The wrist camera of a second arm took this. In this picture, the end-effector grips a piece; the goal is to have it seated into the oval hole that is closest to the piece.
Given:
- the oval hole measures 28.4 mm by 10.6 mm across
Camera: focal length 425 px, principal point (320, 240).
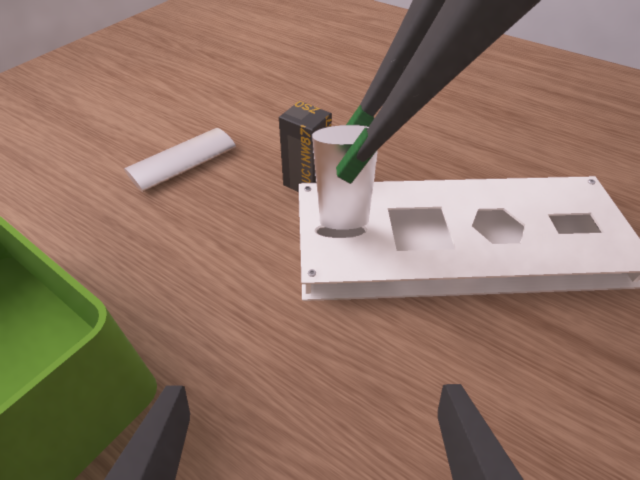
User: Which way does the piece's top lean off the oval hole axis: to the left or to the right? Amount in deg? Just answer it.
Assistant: Left, 2°

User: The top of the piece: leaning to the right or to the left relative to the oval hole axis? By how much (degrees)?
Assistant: Left, 2°

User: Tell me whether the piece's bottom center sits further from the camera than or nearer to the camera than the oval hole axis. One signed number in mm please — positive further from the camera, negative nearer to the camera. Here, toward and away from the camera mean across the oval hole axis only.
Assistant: 1

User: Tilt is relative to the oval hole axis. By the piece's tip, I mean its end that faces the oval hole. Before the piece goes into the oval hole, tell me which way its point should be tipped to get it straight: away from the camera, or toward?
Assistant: Toward

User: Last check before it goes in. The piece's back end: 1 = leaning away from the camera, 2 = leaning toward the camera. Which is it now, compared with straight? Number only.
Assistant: 2

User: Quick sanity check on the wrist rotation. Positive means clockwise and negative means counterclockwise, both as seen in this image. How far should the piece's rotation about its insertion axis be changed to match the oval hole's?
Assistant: -3°

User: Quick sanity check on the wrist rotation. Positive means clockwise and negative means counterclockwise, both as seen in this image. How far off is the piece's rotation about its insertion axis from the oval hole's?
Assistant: 3°
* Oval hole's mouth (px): (340, 230)
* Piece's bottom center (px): (344, 221)
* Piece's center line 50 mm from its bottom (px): (345, 168)
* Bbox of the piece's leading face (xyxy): [320, 214, 368, 229]
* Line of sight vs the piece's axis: 29°
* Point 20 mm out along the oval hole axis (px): (342, 205)
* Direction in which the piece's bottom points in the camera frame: [0.04, 0.45, 0.89]
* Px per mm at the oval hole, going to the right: 1.7
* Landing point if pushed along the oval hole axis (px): (343, 228)
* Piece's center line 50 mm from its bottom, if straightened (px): (350, 149)
